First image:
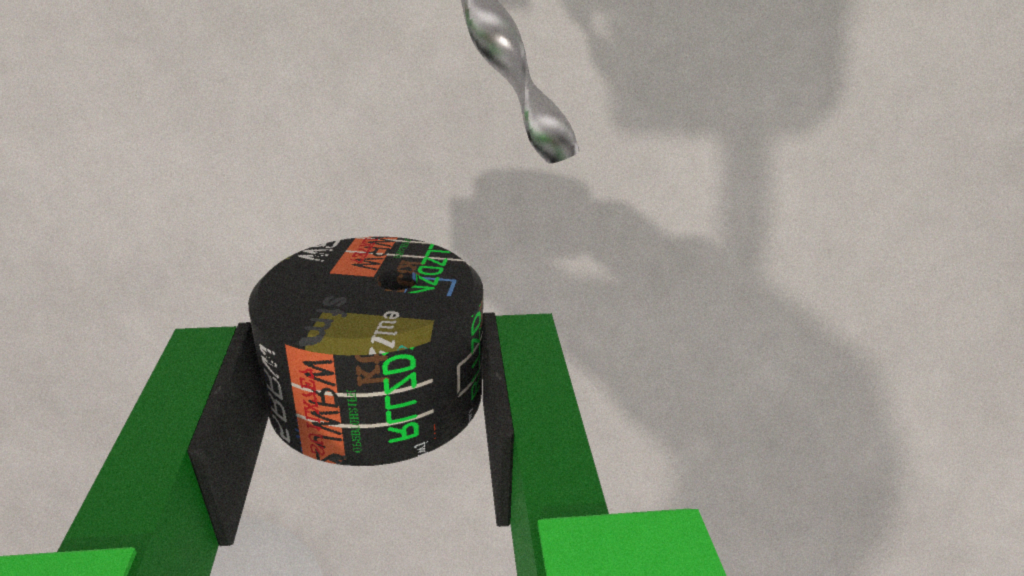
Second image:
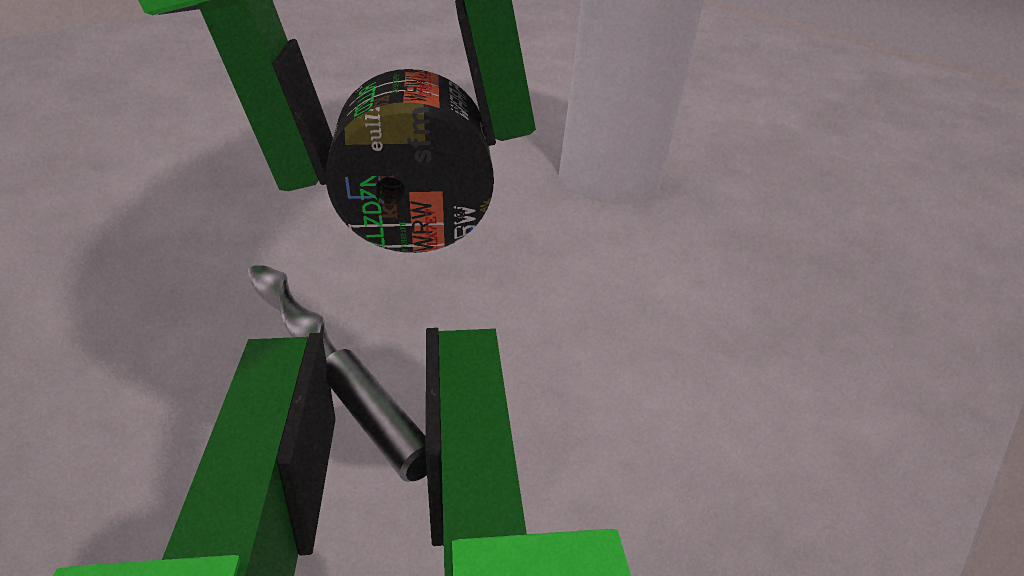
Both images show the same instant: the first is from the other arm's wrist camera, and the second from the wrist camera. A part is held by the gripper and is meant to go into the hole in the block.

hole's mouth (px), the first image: x=397, y=279
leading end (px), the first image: x=563, y=157
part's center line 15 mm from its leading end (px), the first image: x=518, y=76
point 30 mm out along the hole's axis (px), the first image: x=388, y=110
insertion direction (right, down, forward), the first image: [-0.02, 0.87, 0.49]
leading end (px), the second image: x=262, y=272
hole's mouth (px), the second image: x=390, y=191
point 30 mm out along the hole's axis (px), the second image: x=383, y=260
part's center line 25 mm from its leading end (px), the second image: x=311, y=331
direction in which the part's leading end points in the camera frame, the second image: [-0.61, -0.49, 0.63]
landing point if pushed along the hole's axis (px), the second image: x=280, y=221
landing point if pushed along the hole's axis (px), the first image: x=554, y=272

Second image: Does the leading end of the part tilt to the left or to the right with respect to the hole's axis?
left

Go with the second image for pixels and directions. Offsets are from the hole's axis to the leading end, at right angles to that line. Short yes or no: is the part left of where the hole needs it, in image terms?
Yes

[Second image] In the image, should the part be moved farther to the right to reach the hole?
Yes

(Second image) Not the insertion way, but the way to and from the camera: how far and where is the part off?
15.6 mm too far from the camera

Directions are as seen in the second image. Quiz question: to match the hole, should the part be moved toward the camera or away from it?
Toward it
